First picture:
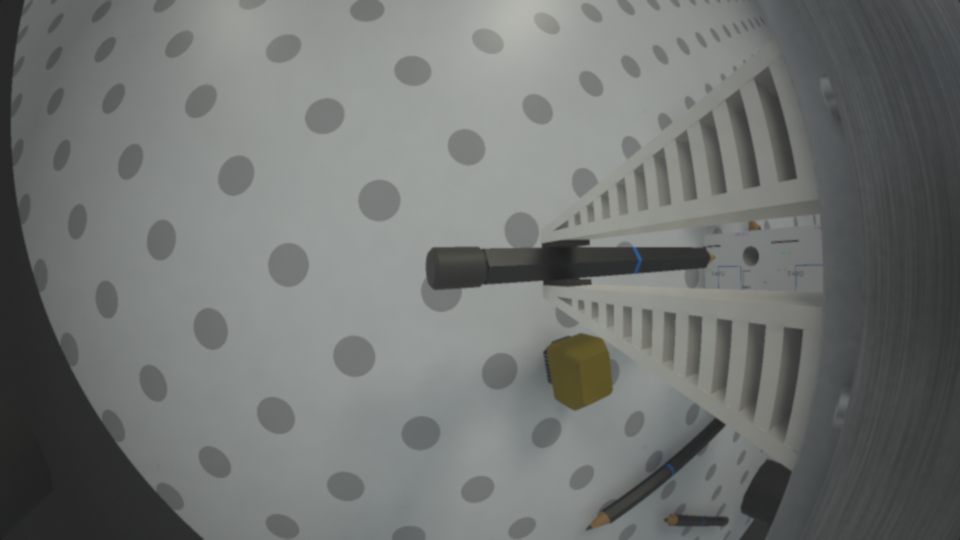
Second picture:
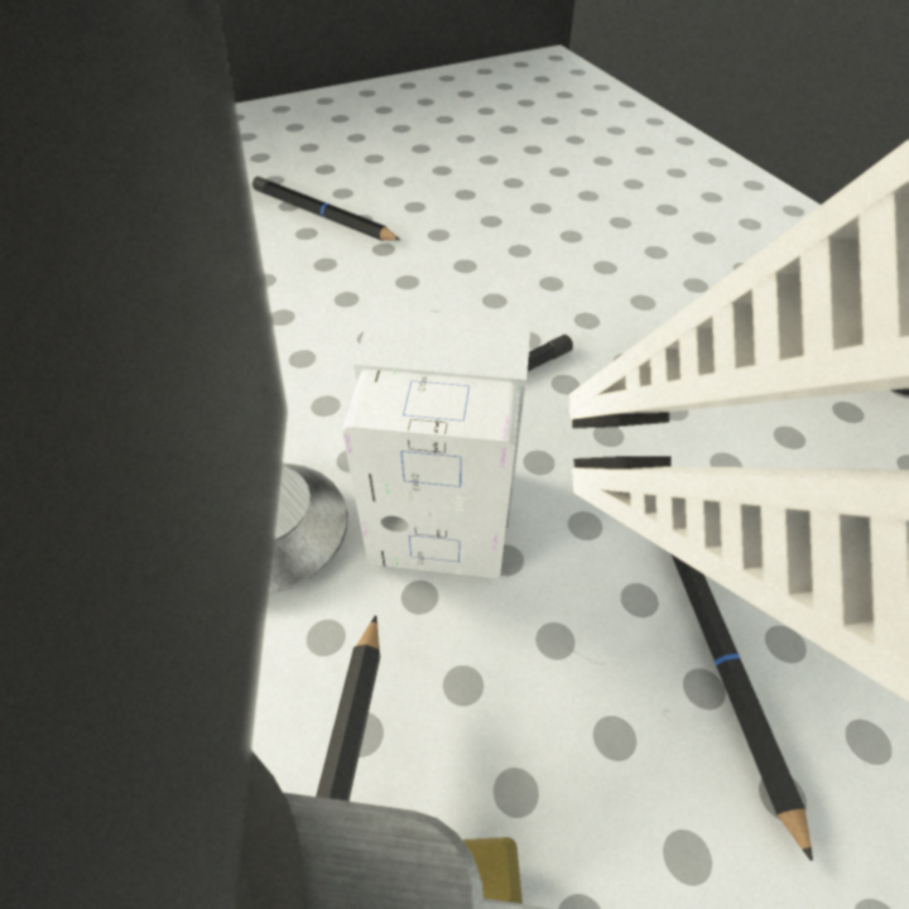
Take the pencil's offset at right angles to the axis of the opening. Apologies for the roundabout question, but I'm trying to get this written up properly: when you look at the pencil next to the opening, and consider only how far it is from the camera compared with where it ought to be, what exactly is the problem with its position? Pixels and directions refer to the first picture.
It's too far from the camera

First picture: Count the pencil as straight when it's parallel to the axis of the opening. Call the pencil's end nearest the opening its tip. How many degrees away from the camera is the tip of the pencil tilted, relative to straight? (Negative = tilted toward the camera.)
4°

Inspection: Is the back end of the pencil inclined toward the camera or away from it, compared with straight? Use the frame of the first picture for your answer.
The back end is inclined 4° toward the camera.

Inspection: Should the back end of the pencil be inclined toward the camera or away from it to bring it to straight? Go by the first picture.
The back end should be inclined 4° away from the camera.
